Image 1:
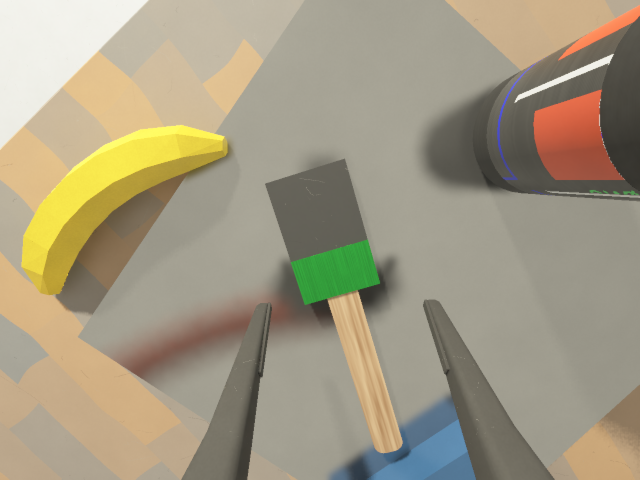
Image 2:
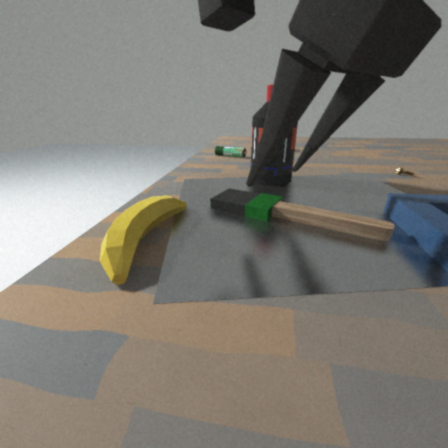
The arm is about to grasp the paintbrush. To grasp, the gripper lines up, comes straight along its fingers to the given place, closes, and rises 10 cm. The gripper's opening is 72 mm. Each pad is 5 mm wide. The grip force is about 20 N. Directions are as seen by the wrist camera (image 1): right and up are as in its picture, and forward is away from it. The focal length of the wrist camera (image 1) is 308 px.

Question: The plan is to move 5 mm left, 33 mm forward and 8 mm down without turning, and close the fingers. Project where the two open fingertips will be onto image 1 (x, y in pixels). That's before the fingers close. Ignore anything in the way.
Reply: (271, 306) and (395, 303)

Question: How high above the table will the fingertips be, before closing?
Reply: 9 mm

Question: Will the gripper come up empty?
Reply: No

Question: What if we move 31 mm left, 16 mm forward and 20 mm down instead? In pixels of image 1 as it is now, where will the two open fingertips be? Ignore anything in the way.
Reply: (218, 335) and (354, 333)

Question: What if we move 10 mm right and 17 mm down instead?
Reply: (292, 340) and (444, 337)

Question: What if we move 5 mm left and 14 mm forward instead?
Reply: (267, 299) and (405, 296)

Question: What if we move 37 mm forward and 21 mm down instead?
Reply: (281, 328) and (402, 325)

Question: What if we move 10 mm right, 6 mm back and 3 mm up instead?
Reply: (290, 300) and (449, 297)

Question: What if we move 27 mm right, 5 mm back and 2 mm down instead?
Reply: (329, 311) and (487, 308)

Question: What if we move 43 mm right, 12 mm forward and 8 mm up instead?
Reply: (358, 283) and (499, 280)

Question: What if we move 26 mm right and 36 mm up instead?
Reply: (325, 229) and (478, 225)
